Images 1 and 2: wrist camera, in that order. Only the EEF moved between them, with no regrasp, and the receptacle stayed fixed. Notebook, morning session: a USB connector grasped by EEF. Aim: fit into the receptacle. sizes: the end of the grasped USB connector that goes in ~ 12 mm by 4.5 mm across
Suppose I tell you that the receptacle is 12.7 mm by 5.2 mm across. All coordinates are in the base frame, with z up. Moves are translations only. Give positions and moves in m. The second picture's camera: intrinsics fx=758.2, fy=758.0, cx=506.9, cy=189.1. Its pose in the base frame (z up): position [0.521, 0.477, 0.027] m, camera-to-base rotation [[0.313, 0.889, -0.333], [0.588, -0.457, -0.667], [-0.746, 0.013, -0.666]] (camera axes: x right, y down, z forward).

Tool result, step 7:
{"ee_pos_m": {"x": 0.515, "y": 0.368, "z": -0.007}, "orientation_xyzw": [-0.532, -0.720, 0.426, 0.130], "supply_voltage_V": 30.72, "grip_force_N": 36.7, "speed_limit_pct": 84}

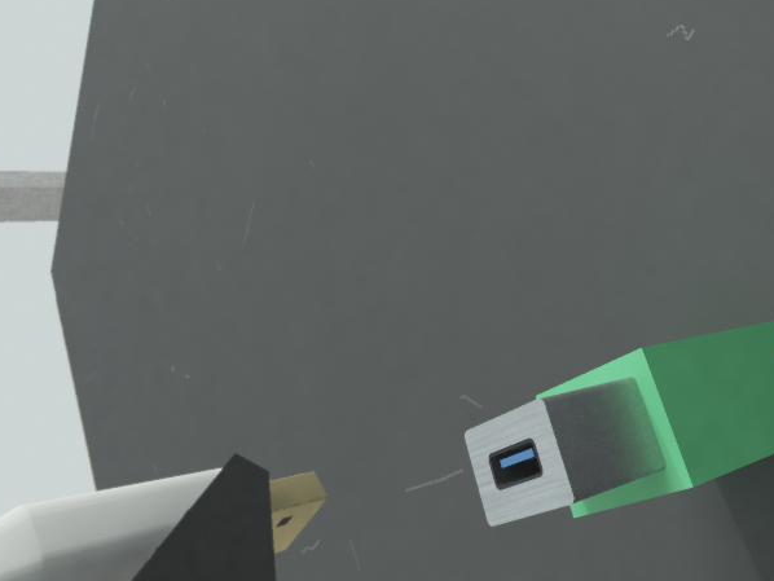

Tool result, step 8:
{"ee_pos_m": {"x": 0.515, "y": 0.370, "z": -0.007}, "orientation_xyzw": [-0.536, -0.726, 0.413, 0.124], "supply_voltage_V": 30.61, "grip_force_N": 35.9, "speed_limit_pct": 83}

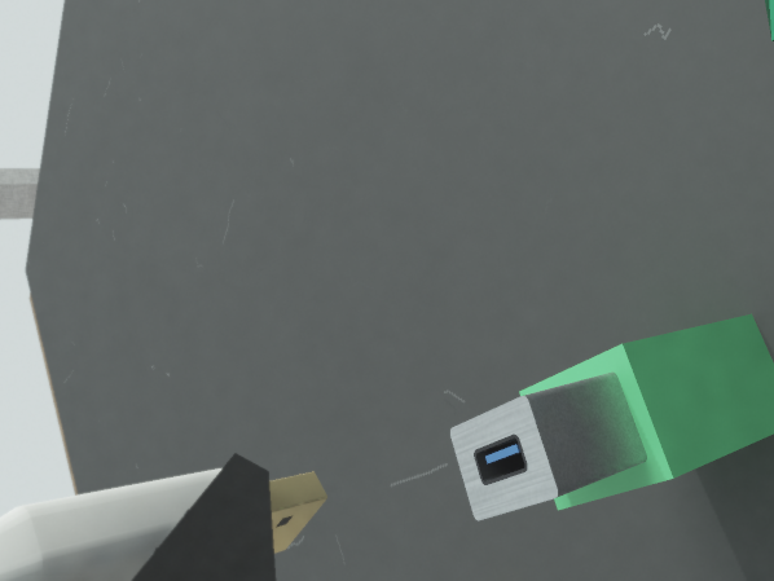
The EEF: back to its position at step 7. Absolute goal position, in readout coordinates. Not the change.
{"x": 0.515, "y": 0.368, "z": -0.007}

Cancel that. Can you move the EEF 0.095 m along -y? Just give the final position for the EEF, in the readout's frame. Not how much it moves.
{"x": 0.515, "y": 0.275, "z": -0.007}
